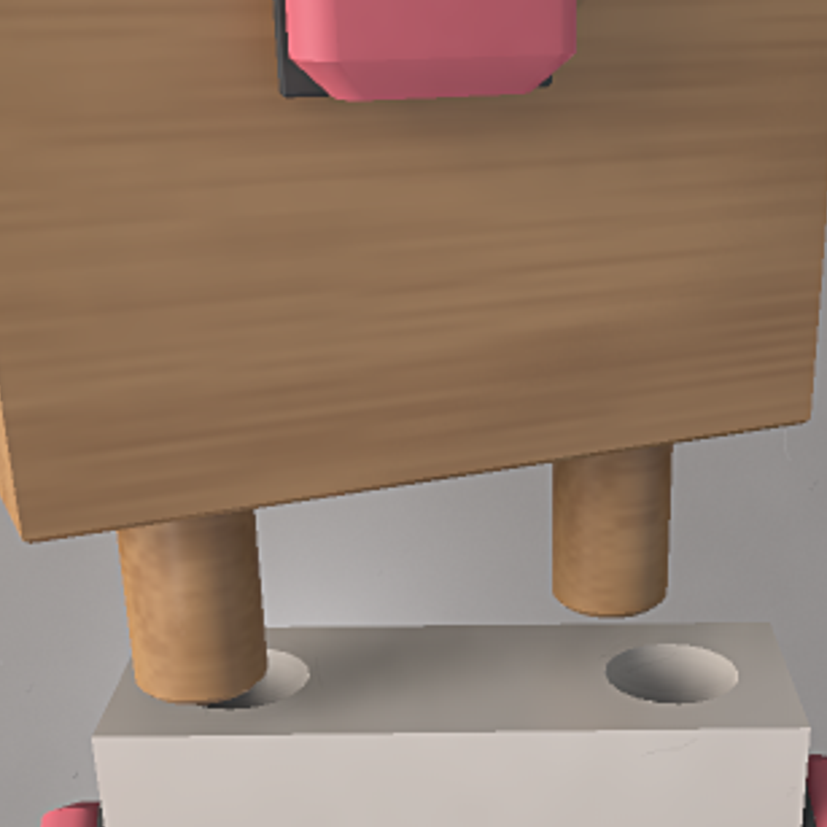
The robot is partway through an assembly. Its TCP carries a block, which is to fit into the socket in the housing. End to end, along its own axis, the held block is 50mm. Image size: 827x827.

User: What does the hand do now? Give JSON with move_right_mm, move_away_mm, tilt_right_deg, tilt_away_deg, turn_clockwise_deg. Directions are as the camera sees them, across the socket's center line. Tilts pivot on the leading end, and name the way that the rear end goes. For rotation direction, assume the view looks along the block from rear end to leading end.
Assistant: {"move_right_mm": 2.7, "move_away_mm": -0.4, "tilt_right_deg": 0, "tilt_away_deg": 0, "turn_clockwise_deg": 25}
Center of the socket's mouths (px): (457, 675)
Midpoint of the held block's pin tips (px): (418, 636)
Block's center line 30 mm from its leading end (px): (401, 186)
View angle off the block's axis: 65°
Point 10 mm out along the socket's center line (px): (454, 541)
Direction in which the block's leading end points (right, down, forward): [-0.01, 0.90, 0.43]
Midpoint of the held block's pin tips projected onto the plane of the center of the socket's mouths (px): (419, 674)
